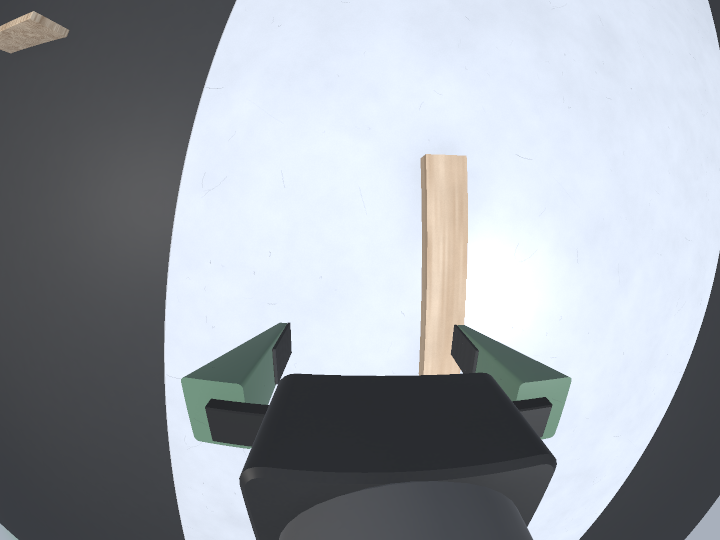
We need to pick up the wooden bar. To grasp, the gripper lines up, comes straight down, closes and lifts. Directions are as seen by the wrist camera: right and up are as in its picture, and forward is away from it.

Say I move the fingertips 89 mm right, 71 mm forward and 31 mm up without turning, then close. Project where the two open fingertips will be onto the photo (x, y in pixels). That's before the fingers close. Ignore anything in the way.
(437, 273) and (535, 275)

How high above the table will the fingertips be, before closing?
3 mm

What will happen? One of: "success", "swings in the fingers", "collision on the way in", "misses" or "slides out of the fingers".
collision on the way in

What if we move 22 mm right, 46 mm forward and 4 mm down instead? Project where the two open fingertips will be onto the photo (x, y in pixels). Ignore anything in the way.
(341, 330) and (465, 330)

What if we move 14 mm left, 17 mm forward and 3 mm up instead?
(272, 325) and (419, 328)
